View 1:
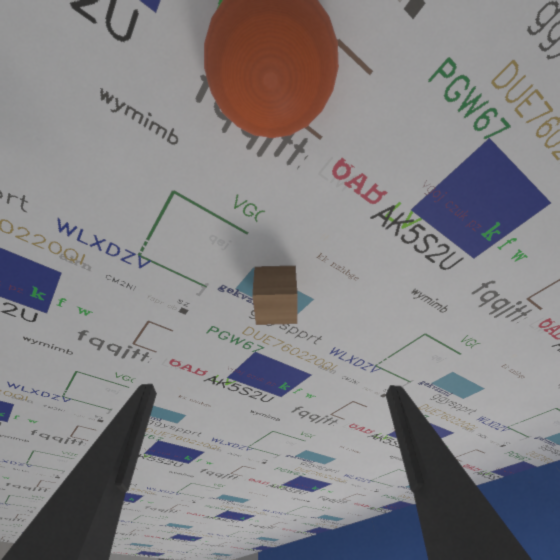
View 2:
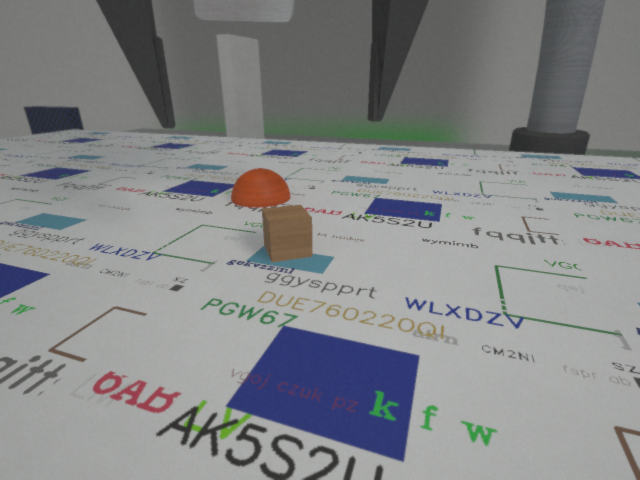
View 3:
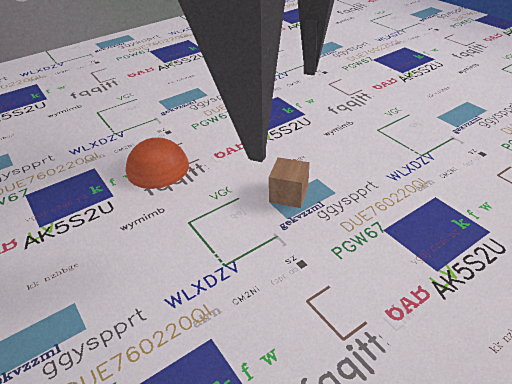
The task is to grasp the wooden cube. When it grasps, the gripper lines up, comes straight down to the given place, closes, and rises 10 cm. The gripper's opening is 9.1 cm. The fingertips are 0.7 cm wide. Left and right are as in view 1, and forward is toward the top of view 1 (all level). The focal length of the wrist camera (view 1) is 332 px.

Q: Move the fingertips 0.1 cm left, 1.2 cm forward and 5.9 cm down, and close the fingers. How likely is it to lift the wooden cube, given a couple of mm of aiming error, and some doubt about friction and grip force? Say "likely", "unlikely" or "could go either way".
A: could go either way

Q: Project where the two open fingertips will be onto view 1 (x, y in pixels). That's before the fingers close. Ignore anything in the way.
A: (179, 267) and (361, 270)

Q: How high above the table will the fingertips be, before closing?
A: 0.6 cm
